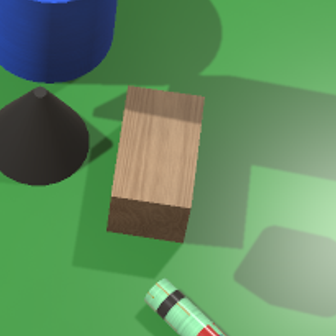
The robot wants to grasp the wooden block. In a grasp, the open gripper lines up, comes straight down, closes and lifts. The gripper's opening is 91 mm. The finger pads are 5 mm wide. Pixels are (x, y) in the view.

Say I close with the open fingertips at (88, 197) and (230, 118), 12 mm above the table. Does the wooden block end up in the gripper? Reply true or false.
true
